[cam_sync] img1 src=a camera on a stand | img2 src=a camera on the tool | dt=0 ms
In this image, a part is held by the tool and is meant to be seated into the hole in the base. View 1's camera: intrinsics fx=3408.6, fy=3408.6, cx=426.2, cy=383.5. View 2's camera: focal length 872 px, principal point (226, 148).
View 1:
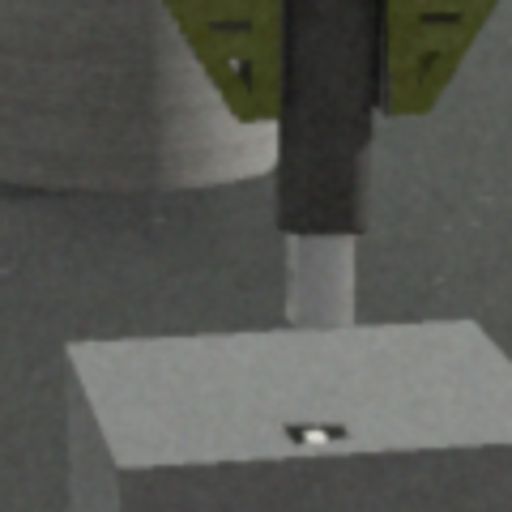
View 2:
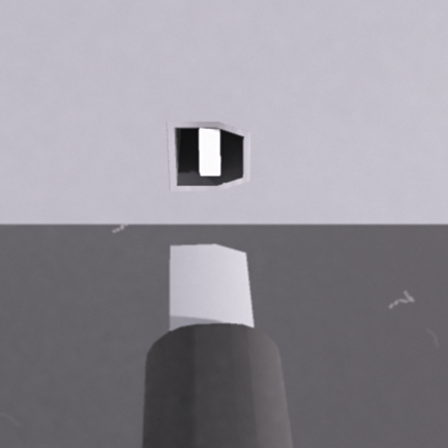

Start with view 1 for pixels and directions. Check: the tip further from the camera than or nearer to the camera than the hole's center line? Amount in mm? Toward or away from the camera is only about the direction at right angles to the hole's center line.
3.1 mm nearer
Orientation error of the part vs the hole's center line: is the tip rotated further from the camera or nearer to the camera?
nearer
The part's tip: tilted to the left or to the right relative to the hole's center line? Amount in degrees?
2 deg left
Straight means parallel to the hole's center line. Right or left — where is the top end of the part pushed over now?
It is pushed over to the right.
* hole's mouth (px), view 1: (316, 432)
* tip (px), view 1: (320, 325)
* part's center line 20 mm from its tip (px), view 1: (323, 166)
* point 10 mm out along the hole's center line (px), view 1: (315, 357)
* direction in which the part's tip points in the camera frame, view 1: [-0.03, 0.98, 0.17]
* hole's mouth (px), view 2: (209, 157)
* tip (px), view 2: (208, 274)
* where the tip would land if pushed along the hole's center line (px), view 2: (210, 179)
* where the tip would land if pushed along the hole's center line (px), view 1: (322, 439)
